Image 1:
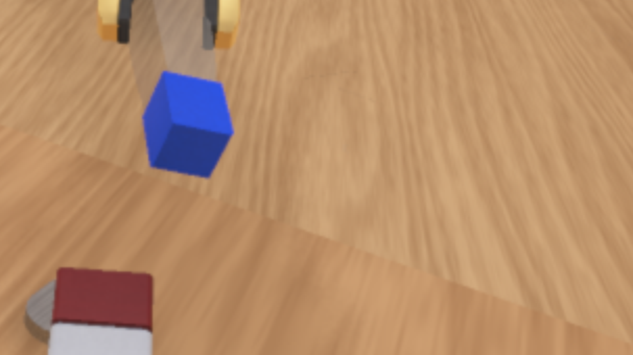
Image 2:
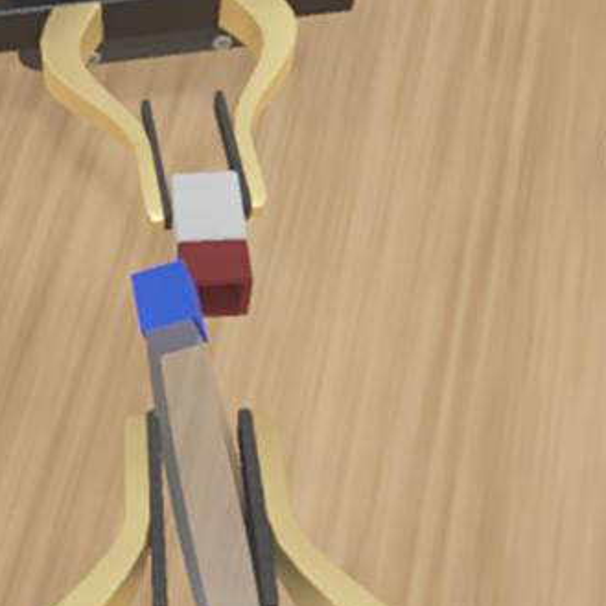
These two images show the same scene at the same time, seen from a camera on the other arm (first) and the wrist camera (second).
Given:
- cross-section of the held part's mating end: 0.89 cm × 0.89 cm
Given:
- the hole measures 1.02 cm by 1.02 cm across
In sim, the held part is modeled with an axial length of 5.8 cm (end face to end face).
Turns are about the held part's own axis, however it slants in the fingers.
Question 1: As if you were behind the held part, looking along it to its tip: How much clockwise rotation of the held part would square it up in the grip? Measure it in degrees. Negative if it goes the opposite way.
16.0
